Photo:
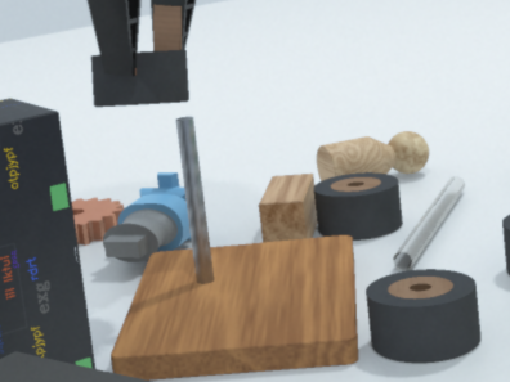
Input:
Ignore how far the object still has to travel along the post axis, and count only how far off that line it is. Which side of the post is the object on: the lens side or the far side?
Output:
the far side

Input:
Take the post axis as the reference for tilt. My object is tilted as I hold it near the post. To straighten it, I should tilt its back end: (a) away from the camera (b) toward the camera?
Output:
b

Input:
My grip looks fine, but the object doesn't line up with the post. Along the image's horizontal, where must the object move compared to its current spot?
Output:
To the right of it.

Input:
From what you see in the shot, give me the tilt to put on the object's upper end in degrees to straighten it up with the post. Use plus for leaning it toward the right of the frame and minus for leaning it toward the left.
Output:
-4°

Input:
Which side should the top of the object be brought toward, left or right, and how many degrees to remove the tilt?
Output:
Left, 4°
